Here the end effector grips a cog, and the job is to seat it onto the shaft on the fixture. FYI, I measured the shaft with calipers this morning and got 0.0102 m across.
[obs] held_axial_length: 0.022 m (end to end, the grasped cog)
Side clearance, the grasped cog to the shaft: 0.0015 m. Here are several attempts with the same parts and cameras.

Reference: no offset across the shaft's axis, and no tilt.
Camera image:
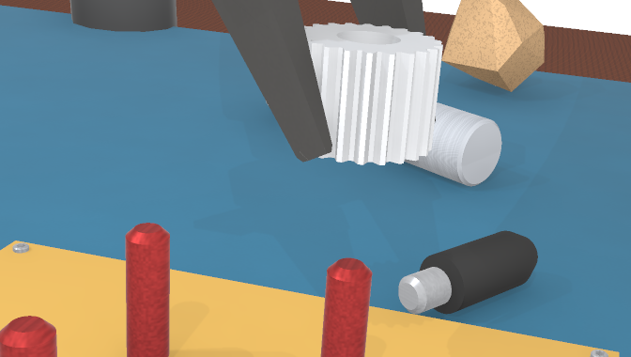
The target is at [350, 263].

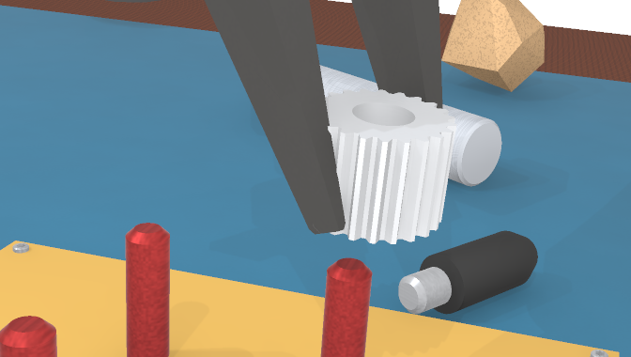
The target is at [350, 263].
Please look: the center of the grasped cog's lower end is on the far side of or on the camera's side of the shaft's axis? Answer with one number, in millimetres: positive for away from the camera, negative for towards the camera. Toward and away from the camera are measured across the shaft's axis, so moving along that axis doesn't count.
-1.2

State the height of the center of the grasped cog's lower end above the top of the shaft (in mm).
13.9 mm

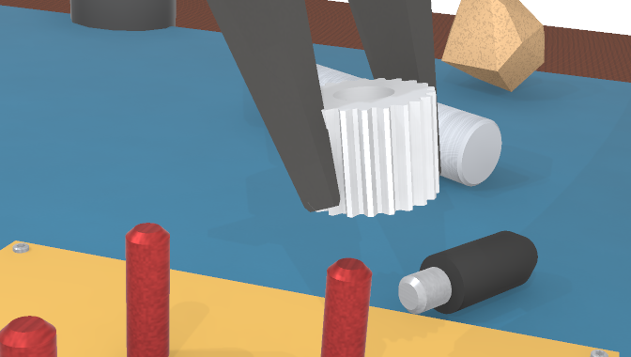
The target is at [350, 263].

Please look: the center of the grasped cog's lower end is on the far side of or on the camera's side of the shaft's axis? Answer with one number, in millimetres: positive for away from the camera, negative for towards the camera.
2.1

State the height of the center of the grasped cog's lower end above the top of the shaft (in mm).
16.6 mm

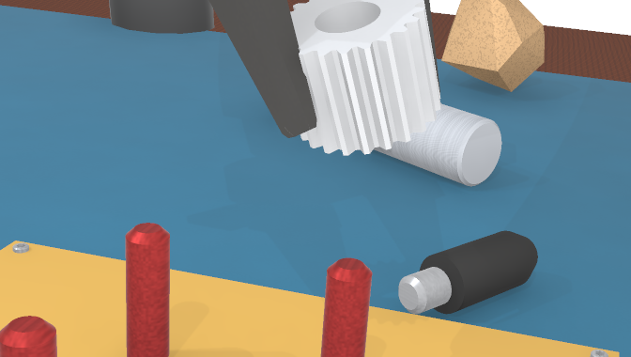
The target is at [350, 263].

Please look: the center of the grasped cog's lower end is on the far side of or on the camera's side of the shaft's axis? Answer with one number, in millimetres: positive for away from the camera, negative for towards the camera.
-1.3

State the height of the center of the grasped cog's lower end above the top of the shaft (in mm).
35.6 mm

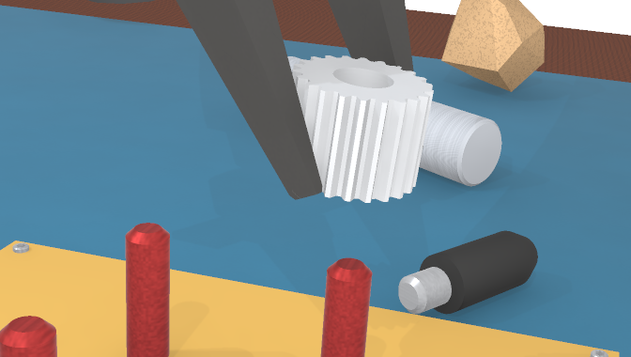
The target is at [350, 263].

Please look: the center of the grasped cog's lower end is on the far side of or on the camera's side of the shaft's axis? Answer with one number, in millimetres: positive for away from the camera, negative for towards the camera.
7.0

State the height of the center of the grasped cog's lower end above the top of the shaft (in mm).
19.1 mm

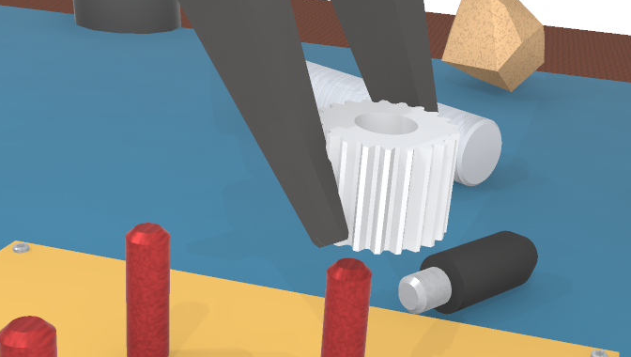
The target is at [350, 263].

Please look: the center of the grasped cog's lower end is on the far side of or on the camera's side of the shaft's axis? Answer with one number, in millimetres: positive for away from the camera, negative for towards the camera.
-4.2

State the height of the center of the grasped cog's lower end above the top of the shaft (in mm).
12.6 mm

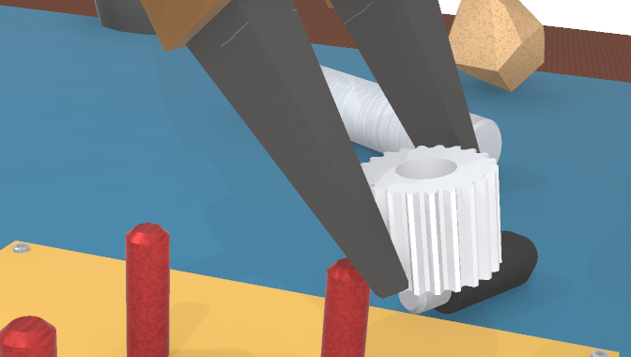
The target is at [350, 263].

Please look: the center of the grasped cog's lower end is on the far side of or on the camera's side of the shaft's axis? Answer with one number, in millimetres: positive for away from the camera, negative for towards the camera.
-0.9

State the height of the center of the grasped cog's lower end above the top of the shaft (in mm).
2.7 mm

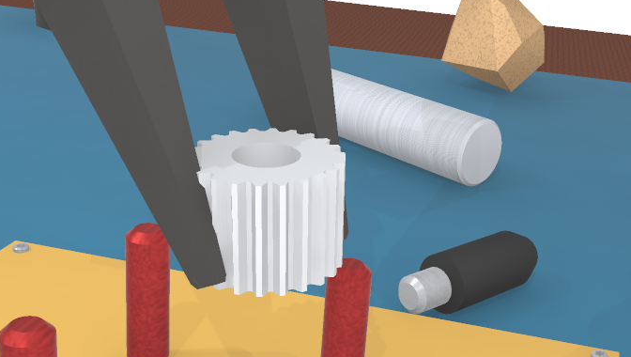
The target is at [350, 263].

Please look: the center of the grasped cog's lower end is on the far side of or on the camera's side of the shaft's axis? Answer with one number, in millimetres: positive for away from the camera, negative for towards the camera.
-18.0

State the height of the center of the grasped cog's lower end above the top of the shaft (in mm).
8.5 mm
